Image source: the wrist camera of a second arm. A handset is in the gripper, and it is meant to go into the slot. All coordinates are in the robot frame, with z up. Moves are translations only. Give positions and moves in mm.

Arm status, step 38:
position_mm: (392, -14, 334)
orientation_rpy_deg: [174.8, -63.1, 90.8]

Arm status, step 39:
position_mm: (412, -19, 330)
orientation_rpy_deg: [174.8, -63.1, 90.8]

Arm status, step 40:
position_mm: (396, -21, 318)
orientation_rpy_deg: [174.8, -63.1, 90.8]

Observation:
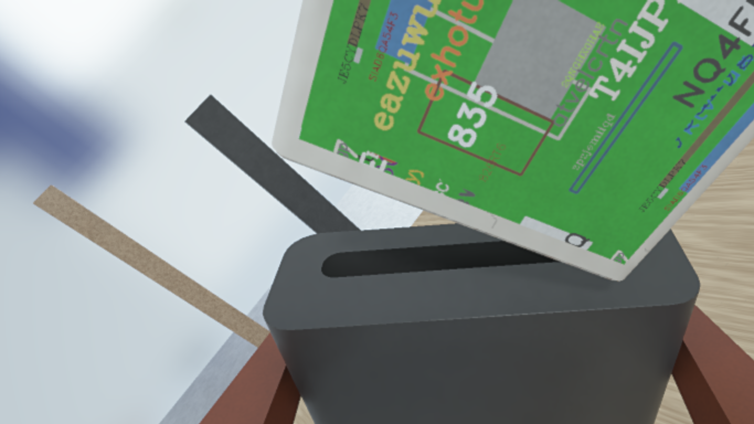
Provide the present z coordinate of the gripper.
318 mm

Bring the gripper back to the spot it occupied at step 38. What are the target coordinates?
(392, -14, 334)
